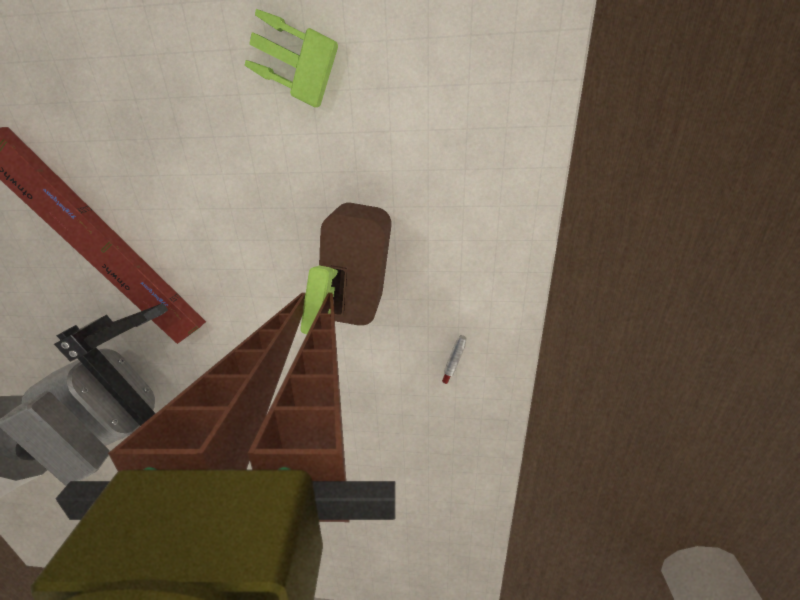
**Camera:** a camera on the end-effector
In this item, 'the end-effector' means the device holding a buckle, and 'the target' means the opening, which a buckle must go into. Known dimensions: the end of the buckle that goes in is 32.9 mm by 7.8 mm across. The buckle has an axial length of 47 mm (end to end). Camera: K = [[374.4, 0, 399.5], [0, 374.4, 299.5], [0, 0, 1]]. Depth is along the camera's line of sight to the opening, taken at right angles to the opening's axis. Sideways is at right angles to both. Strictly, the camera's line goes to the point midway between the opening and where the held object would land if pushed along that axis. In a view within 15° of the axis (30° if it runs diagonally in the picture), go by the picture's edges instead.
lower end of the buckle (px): (328, 291)
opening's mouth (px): (336, 292)
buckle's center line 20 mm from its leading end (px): (322, 295)
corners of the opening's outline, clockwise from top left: (331, 268), (345, 270), (341, 315), (328, 312)
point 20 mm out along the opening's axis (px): (328, 306)
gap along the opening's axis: 7.3 mm
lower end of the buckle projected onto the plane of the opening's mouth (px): (331, 286)
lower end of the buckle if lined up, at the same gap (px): (333, 297)

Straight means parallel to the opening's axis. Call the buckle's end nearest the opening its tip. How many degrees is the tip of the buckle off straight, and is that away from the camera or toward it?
20°, away from the camera

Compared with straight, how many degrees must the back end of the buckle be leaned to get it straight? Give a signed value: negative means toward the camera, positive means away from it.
+20°

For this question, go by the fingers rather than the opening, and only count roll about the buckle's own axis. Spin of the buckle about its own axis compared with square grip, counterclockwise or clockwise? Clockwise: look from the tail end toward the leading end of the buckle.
clockwise

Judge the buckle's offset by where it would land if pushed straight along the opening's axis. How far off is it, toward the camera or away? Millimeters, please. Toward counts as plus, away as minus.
+1.7 mm

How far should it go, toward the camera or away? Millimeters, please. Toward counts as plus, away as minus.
-1.7 mm
